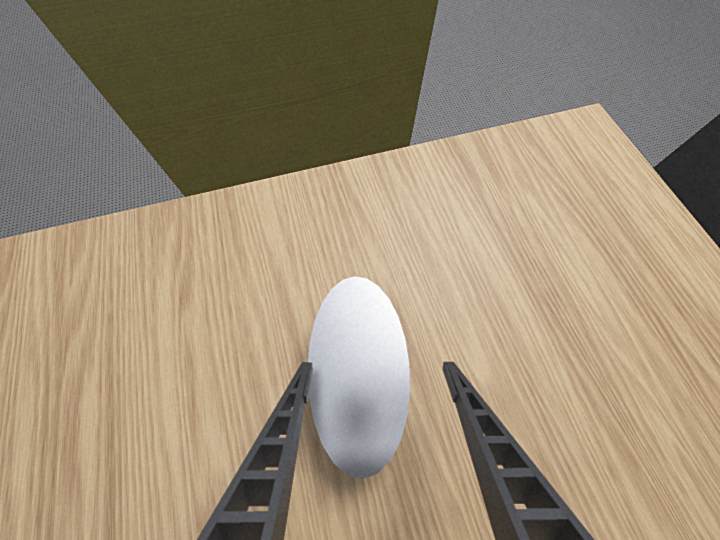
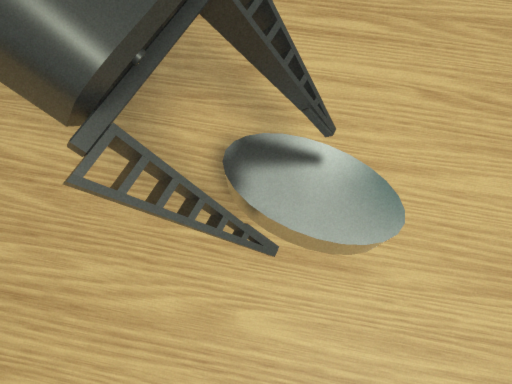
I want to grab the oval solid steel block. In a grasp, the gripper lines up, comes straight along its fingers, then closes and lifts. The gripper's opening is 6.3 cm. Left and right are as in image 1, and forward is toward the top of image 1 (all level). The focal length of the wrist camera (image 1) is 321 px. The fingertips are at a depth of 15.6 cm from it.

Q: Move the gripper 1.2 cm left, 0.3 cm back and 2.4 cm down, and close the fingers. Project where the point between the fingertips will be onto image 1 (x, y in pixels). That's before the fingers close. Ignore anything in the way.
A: (353, 376)

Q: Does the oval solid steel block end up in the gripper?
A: Yes
